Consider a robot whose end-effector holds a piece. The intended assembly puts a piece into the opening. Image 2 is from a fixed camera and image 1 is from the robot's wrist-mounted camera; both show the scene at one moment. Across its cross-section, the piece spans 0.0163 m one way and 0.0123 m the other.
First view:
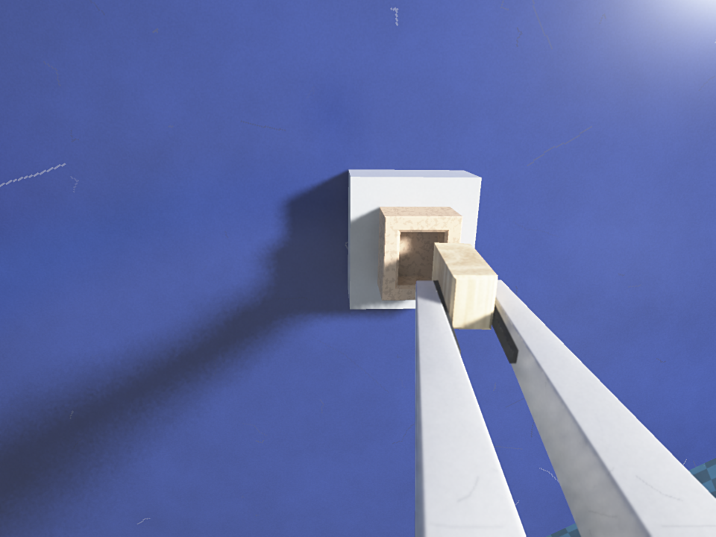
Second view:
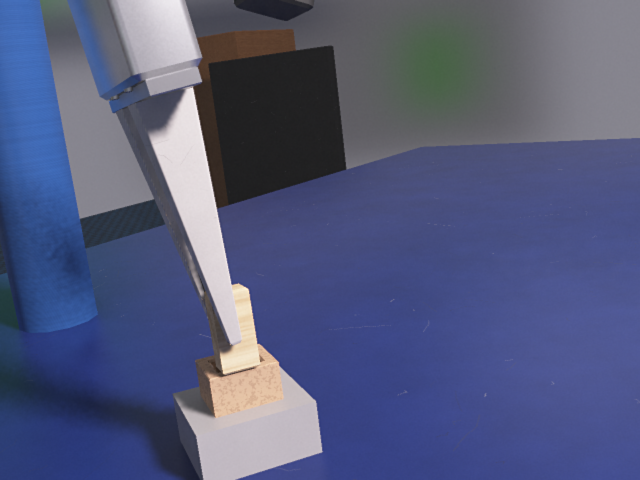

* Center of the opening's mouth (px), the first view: (421, 259)
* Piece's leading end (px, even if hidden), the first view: (449, 264)
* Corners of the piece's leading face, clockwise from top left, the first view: (436, 244), (466, 245), (462, 284), (433, 283)
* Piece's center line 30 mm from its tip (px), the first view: (469, 297)
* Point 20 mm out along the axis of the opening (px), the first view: (433, 279)
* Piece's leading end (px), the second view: (238, 367)
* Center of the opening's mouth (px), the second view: (235, 360)
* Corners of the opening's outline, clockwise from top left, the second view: (209, 360), (251, 349), (262, 360), (218, 371)
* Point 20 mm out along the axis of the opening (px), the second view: (229, 317)
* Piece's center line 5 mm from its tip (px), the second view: (236, 356)
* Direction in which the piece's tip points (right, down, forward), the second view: [0.14, 0.98, 0.16]
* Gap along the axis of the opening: 0.6 mm
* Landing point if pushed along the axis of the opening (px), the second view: (238, 368)
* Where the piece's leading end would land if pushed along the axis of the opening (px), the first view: (449, 264)
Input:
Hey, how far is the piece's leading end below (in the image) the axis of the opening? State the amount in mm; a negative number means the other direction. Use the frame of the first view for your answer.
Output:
+1.8
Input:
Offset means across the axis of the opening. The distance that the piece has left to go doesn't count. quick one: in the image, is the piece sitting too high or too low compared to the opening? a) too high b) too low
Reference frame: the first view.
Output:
b
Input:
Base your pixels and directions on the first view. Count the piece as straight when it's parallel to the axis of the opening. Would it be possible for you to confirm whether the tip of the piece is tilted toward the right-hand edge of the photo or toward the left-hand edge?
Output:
It is tilted toward the right-hand edge.
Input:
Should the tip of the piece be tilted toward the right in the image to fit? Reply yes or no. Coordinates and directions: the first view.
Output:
no
